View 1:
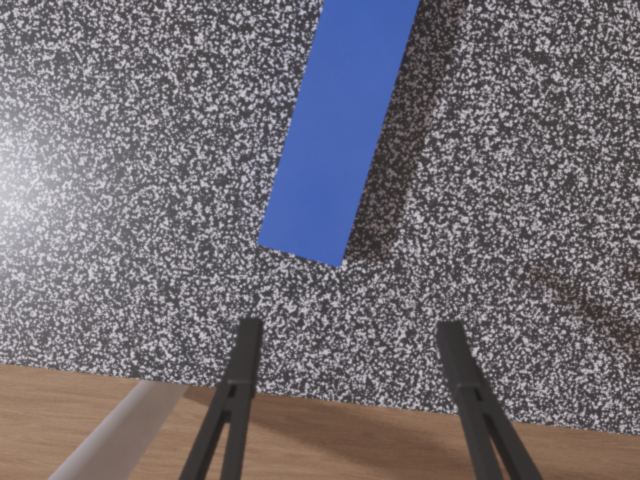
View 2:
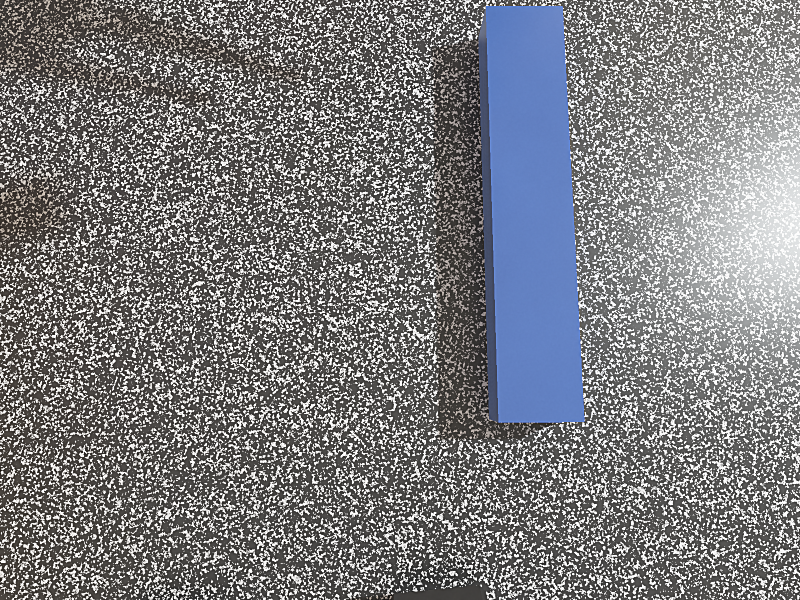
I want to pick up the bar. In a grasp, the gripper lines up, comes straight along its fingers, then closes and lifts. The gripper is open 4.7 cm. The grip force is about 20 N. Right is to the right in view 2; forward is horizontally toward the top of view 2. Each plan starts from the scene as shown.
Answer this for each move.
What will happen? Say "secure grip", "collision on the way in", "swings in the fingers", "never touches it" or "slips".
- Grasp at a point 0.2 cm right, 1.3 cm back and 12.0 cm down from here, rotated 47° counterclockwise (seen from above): slips
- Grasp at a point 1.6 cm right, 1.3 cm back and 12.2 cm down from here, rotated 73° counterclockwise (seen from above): collision on the way in
